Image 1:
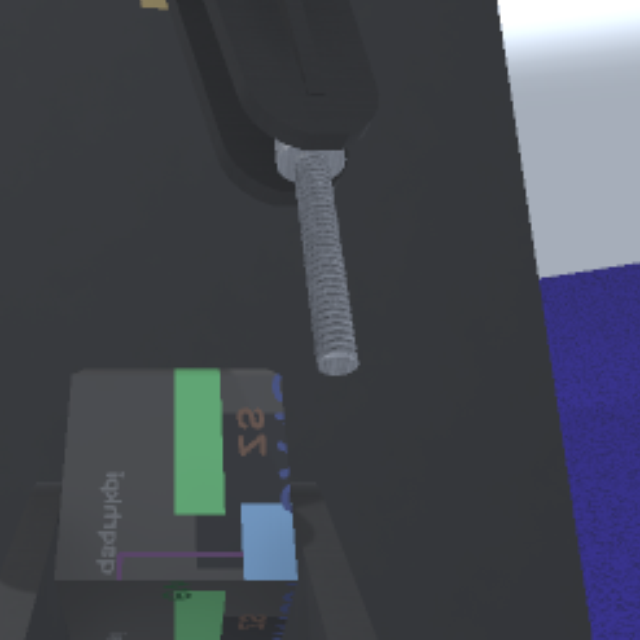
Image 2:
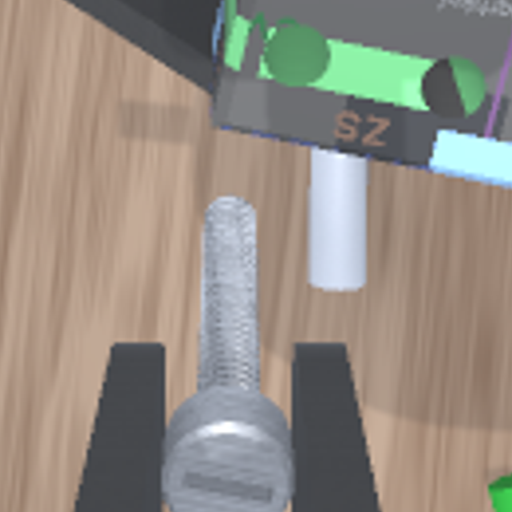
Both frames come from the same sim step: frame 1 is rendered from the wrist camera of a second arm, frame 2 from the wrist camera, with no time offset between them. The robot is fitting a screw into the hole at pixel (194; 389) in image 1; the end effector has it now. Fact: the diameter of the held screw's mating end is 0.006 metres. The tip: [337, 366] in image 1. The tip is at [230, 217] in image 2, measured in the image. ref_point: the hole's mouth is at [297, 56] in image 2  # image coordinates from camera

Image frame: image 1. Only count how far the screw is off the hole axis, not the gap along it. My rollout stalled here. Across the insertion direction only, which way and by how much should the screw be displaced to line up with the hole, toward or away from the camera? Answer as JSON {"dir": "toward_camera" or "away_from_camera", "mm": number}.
{"dir": "away_from_camera", "mm": 1.3}
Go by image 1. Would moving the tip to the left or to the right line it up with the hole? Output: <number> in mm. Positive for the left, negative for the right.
+20.1
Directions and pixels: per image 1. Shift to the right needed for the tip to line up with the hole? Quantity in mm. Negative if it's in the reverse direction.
-20.1
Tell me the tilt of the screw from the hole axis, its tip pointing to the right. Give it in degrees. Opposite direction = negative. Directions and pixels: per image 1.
0.0
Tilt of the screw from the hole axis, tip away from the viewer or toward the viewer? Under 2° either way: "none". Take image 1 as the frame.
none
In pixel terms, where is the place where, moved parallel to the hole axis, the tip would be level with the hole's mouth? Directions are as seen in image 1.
[339, 378]
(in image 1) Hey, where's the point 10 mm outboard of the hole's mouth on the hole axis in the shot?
[193, 324]
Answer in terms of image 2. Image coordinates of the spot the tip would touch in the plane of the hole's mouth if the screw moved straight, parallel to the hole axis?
[230, 209]
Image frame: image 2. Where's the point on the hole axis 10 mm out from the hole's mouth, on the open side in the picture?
[301, 98]
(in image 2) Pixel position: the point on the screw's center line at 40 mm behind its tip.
[227, 479]
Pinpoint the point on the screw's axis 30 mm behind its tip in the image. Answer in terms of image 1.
[314, 190]
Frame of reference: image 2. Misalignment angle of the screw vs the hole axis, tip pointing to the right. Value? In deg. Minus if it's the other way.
0.0
